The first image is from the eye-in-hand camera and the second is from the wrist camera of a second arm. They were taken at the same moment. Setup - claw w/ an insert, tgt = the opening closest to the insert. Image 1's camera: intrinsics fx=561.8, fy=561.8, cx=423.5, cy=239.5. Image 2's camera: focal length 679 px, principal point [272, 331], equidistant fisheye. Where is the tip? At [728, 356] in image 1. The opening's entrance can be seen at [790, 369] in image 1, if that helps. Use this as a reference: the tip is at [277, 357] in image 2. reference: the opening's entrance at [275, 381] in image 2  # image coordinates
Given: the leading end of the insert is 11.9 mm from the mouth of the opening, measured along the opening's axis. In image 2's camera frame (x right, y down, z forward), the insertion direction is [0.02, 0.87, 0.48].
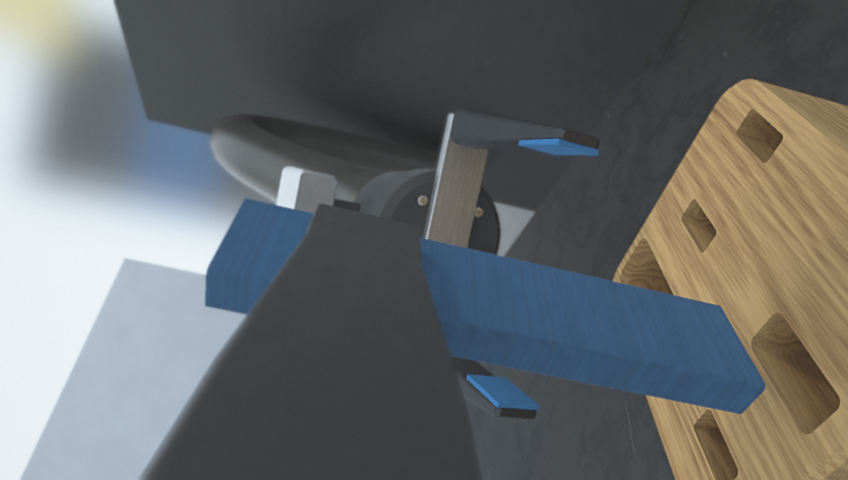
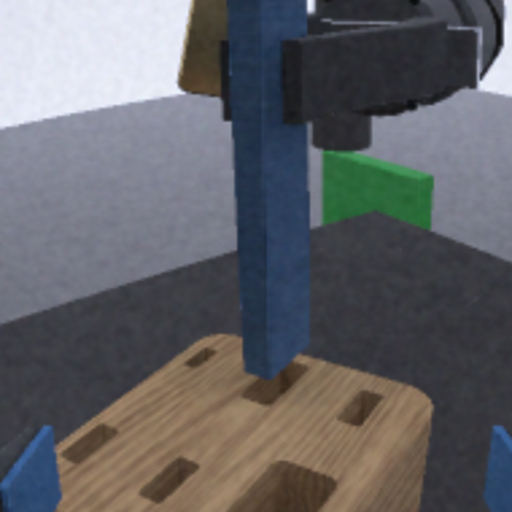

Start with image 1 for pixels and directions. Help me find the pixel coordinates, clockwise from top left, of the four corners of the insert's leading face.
[719, 303], [767, 387], [739, 416], [696, 331]
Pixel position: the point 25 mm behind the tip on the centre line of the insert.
[626, 334]
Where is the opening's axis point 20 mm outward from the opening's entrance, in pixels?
[708, 352]
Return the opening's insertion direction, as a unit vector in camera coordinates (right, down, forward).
[0.97, 0.22, 0.12]
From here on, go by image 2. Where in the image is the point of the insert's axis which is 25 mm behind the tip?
[275, 284]
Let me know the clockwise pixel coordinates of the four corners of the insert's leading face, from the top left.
[242, 371], [284, 336], [310, 343], [270, 380]
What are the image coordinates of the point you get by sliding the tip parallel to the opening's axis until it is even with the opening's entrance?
[278, 388]
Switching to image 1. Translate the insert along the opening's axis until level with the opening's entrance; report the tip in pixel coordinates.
[775, 366]
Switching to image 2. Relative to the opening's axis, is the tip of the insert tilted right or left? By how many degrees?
0°
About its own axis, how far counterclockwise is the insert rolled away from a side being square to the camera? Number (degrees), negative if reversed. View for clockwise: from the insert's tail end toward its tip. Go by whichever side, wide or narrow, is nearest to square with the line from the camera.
-32
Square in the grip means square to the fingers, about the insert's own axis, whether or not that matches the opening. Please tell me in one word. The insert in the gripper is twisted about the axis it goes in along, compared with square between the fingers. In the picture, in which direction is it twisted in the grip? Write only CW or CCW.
CW
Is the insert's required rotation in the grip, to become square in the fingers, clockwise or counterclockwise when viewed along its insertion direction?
Counterclockwise
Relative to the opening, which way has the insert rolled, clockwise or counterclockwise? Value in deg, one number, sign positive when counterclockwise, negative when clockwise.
0
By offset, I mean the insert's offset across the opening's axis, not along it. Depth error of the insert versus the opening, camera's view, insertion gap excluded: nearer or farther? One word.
nearer
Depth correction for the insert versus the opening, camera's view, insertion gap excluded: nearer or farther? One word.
farther
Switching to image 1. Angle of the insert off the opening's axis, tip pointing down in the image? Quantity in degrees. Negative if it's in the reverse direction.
0
